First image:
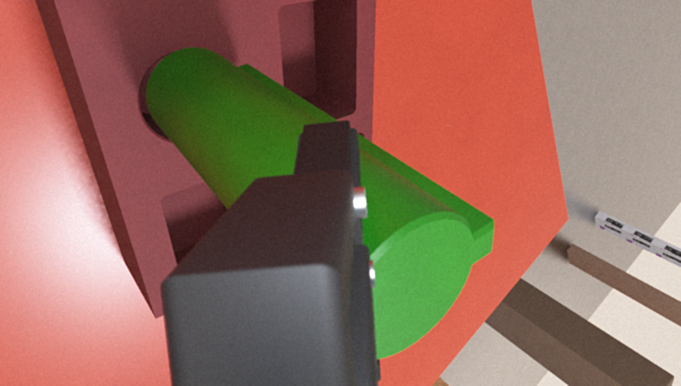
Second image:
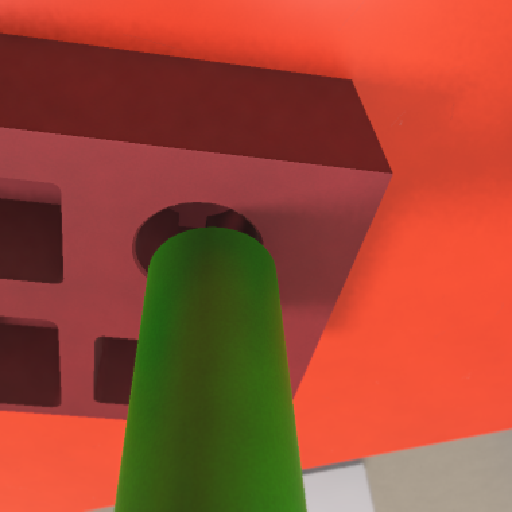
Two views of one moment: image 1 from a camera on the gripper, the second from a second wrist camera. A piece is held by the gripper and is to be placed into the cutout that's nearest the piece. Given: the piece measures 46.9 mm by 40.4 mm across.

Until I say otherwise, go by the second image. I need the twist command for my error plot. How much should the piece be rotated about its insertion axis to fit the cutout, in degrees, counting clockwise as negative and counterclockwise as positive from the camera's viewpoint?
-8°

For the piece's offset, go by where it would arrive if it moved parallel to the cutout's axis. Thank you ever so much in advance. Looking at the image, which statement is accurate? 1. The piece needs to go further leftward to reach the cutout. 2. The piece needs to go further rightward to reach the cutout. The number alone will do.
1

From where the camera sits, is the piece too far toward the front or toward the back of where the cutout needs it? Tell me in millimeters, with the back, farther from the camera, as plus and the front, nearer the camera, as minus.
+1 mm

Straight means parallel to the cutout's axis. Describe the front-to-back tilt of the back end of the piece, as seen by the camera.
Leaning toward the camera
